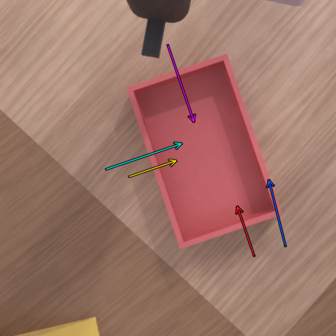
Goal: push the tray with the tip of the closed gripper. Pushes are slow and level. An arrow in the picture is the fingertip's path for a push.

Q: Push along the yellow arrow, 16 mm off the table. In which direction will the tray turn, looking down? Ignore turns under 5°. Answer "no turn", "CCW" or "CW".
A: no turn
